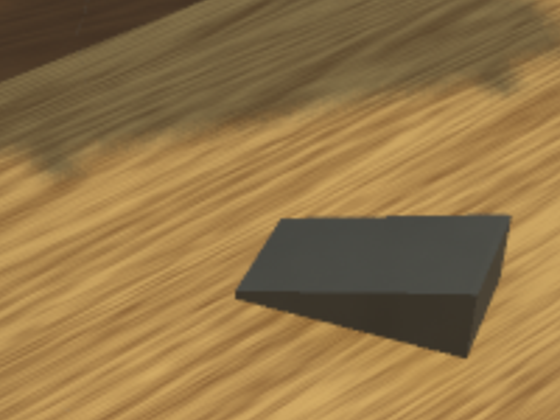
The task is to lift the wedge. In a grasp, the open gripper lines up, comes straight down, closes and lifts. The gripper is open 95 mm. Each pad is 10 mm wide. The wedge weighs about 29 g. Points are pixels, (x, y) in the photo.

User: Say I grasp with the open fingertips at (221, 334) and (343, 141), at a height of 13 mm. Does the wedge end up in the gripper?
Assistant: No
